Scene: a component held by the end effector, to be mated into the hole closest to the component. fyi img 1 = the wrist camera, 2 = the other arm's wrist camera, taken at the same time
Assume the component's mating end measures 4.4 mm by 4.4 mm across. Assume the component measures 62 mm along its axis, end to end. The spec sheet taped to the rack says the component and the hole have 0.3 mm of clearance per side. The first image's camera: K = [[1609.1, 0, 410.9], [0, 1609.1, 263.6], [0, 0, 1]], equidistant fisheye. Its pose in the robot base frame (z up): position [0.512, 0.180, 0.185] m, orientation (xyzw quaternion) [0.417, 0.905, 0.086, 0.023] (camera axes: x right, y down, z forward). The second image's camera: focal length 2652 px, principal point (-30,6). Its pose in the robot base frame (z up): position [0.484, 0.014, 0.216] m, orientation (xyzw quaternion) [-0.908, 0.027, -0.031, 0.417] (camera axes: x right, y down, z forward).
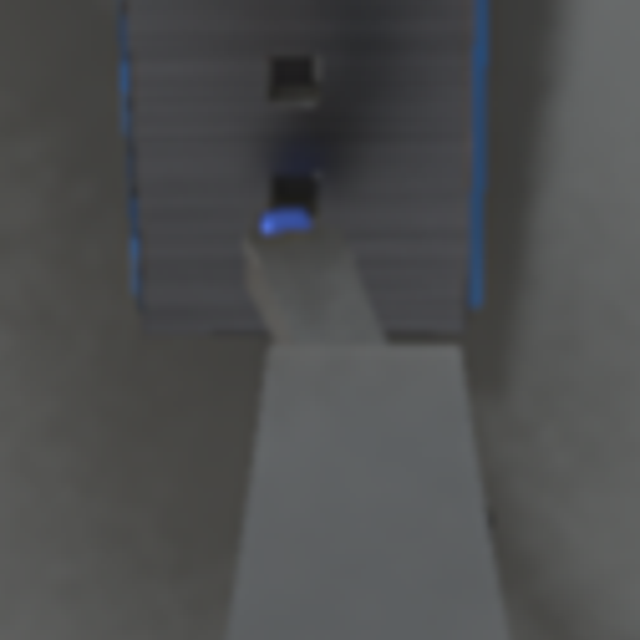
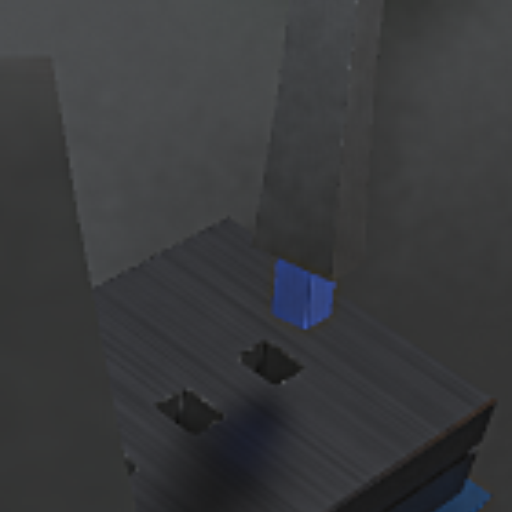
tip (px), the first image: (283,230)
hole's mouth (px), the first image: (294,198)
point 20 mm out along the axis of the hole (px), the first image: (286,272)
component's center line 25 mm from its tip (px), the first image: (326,332)
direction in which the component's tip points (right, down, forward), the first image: [-0.22, -0.38, 0.90]
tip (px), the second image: (301,314)
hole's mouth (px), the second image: (271,362)
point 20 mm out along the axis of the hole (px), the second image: (322,203)
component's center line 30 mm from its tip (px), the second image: (331,40)
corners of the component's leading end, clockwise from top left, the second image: (270,314), (296,299), (331,315), (305,330)
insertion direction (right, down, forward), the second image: [-0.19, 0.84, 0.51]
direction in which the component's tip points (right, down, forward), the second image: [-0.05, 0.91, 0.40]
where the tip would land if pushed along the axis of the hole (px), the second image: (285,363)
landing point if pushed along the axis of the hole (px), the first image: (286,208)
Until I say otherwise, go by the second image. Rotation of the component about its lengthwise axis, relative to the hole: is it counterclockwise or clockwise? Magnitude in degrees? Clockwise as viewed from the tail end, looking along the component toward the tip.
Can't tell exactly from this view: probably between 22.0° clockwise and 8.0° counterclockwise. A closer look or another angle would help.
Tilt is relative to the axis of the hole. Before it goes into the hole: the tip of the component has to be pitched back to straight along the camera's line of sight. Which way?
Away from the lens
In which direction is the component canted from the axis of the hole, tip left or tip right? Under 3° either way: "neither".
right
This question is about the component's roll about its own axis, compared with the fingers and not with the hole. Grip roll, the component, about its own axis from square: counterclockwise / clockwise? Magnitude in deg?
Can't tell exactly from this view: somewhere between 16.0° clockwise and 14.0° counterclockwise. I'd look again from closer, or from another side.
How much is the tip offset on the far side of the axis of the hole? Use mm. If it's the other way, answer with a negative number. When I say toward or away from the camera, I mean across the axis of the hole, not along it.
+1
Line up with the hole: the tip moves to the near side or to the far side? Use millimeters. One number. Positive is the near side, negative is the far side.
+1
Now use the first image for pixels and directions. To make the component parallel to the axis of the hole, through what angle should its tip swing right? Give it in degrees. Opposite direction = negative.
+11.1
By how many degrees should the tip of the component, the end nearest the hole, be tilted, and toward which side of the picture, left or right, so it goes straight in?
11.1° to the right
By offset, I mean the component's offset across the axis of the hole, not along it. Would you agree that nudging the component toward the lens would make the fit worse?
No
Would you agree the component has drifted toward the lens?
No
